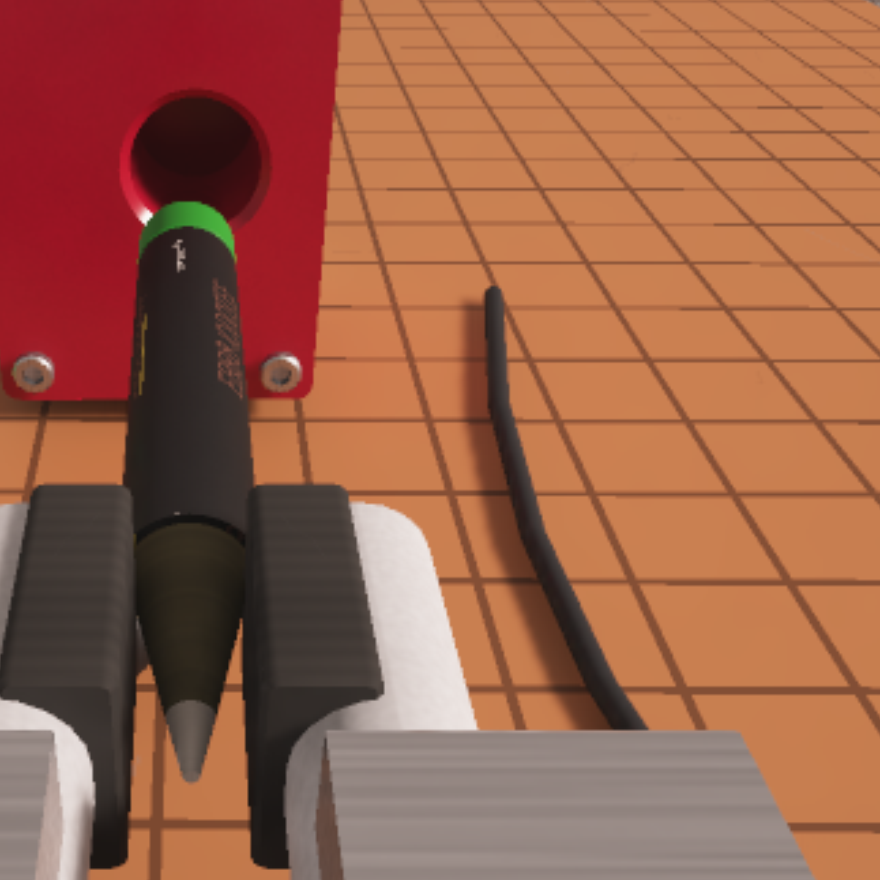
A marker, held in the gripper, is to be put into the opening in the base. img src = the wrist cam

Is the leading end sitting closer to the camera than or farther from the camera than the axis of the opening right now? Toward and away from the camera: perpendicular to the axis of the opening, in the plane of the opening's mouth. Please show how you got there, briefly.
Leading end at (186, 245), opening at (195, 169)
Gap along the axis ≈ 20.4 mm
Pushed straight in, it lands at (186, 189)
Its miss has a component of 20.4 px farther from the camera
Scale that way ≈ 6.93 px/mm
Offset = 20.4 / 6.93 = 2.9 mm
Answer: Farther
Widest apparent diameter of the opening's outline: 135 px
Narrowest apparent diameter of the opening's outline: 132 px
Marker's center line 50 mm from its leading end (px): (188, 447)
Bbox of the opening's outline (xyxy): [129, 100, 261, 233]
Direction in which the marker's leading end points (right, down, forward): [-0.01, -0.65, 0.76]
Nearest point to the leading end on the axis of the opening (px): (196, 223)
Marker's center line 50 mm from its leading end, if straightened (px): (186, 445)
